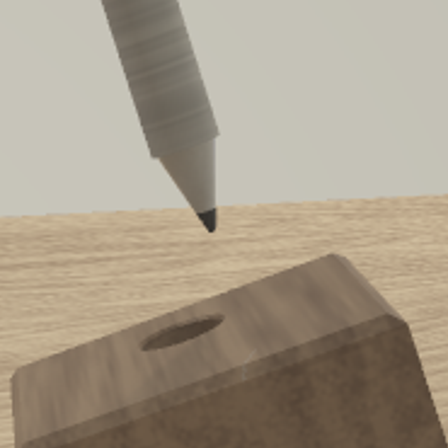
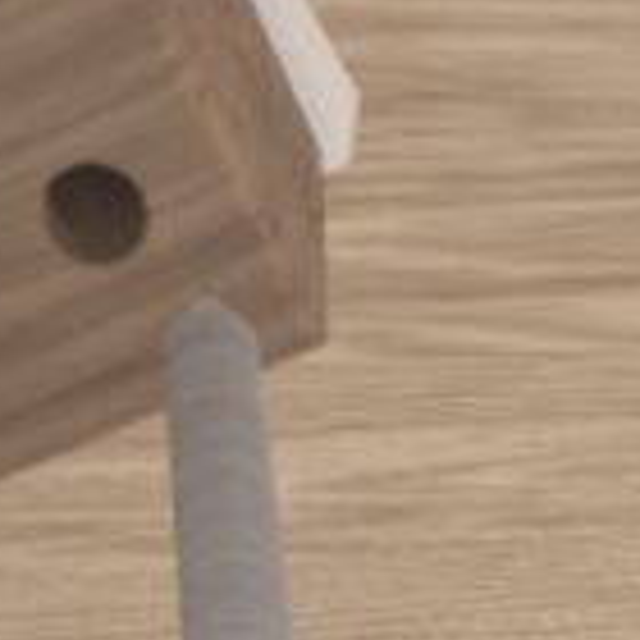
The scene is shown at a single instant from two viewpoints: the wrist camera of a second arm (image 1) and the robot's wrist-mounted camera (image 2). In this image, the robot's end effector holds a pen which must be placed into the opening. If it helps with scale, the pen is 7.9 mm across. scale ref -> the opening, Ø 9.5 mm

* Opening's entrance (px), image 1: [181, 332]
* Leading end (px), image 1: [212, 231]
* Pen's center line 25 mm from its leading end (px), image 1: [146, 22]
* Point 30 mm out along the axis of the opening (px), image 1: [92, 82]
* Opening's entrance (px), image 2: [93, 216]
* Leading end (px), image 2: [205, 294]
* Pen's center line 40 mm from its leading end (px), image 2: [228, 545]
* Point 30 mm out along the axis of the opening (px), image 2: [67, 383]
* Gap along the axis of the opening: 8.2 mm
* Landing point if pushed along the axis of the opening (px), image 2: [207, 252]
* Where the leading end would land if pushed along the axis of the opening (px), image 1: [235, 296]

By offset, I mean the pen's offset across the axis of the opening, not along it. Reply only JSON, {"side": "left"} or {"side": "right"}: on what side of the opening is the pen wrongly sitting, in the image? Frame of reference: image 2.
{"side": "right"}

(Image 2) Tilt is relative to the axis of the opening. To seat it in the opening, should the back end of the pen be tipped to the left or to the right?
left

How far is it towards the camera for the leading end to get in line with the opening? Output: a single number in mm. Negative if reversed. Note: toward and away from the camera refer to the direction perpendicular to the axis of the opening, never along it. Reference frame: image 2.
1.7

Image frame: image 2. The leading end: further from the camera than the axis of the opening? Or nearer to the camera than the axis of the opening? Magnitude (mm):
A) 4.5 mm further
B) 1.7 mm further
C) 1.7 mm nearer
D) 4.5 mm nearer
B
